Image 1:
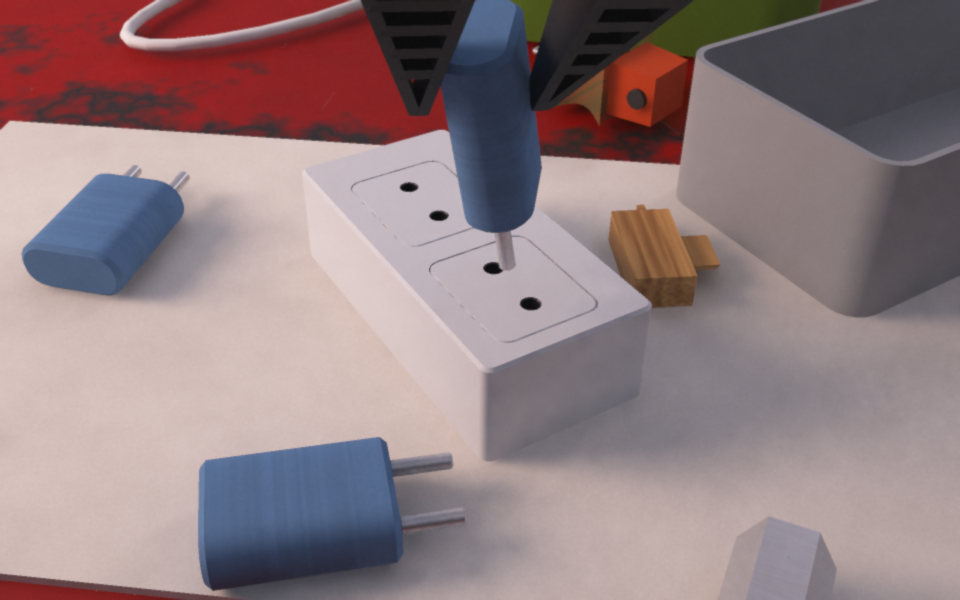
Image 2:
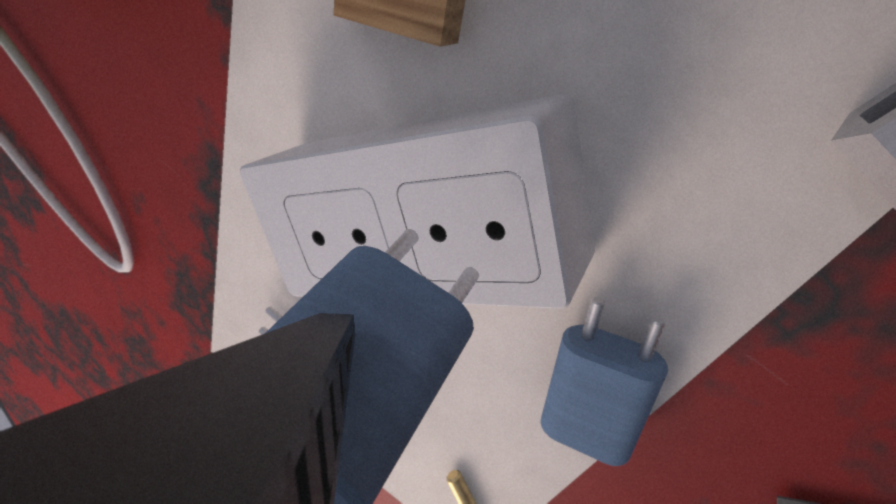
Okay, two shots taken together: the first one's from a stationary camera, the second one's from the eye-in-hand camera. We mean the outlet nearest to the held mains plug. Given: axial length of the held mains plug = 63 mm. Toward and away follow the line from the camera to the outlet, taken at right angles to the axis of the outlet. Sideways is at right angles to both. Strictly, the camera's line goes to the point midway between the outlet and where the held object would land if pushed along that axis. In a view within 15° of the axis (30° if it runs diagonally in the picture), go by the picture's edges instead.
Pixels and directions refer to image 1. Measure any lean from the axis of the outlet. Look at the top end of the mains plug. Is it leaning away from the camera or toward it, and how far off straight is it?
Toward the camera, 3.6 degrees

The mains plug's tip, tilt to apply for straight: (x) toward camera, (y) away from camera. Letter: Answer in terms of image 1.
x

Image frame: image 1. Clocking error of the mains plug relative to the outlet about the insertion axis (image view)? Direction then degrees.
CW 40.2 deg

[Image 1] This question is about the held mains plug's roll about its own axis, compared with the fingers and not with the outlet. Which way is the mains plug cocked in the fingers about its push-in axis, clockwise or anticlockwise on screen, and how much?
clockwise, 25.5°

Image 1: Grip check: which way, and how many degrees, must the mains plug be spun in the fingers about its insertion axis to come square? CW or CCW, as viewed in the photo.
CCW 25.5°

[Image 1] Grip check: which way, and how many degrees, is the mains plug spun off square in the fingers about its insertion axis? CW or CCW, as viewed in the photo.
CW 25.5°

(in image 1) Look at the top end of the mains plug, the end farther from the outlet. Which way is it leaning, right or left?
Left
